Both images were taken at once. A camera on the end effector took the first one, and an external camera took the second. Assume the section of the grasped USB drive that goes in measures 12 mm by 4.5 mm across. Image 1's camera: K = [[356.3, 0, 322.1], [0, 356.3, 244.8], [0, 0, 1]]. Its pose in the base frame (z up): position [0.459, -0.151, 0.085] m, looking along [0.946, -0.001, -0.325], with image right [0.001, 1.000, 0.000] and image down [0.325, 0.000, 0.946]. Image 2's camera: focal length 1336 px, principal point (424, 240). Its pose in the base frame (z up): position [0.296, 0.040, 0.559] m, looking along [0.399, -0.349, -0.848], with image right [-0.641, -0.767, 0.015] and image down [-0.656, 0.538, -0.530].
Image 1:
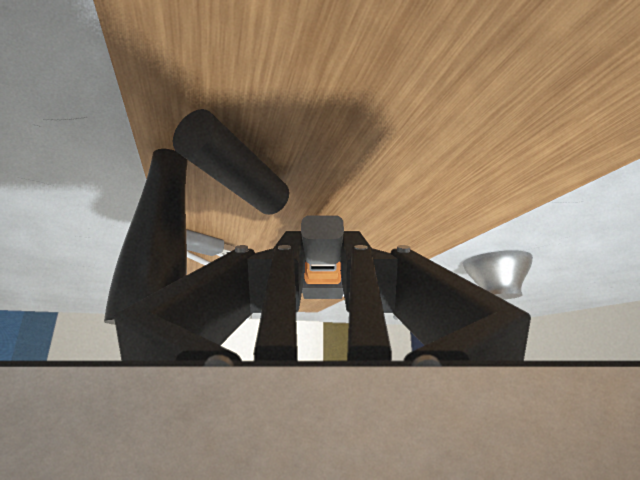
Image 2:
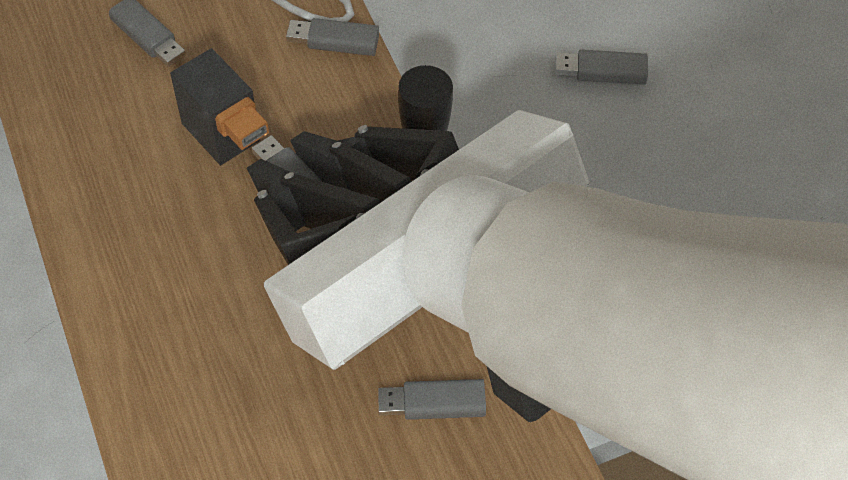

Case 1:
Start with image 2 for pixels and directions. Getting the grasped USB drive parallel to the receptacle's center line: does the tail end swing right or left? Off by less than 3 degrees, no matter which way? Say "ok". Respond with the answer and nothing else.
ok
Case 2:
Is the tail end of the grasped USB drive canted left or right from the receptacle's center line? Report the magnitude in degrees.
0 degrees
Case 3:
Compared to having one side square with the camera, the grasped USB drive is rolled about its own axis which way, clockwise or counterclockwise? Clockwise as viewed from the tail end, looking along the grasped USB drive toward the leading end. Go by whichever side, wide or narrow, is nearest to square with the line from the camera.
Clockwise
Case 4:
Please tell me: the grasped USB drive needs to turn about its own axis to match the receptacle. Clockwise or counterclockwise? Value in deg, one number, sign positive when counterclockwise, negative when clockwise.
0
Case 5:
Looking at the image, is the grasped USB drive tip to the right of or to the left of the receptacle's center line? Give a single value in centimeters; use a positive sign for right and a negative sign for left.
0.0
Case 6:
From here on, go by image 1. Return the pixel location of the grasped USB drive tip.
(322, 261)
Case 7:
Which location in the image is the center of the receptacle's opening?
(322, 265)
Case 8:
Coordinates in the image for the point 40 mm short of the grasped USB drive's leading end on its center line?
(322, 234)
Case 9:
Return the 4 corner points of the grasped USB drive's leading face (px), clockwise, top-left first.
(311, 257), (334, 257), (334, 266), (311, 266)
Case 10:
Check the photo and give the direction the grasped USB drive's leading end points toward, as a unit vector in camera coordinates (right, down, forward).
[0.00, 0.32, 0.95]
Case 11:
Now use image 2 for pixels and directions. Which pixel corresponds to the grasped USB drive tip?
(261, 143)
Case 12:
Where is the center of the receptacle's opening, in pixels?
(254, 136)
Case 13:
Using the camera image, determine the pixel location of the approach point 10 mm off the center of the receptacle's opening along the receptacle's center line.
(266, 149)
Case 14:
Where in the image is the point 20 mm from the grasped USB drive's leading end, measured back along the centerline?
(286, 169)
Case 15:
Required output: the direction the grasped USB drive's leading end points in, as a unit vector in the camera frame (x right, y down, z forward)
[-0.64, -0.65, 0.40]
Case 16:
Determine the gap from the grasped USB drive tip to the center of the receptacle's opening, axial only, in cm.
0.6 cm
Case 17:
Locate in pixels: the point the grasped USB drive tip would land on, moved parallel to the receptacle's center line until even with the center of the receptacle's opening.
(254, 136)
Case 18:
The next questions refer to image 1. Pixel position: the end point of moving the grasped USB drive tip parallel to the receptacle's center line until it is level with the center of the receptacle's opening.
(322, 265)
